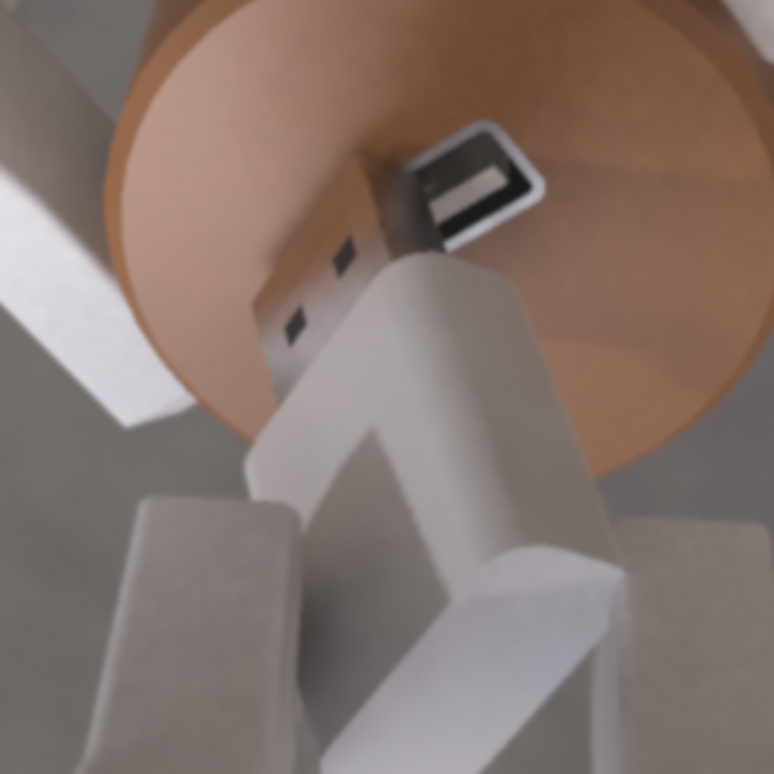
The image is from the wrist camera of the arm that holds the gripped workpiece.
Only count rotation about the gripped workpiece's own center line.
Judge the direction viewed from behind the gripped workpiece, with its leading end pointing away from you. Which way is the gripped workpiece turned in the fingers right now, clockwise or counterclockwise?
clockwise
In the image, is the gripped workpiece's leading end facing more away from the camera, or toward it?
away
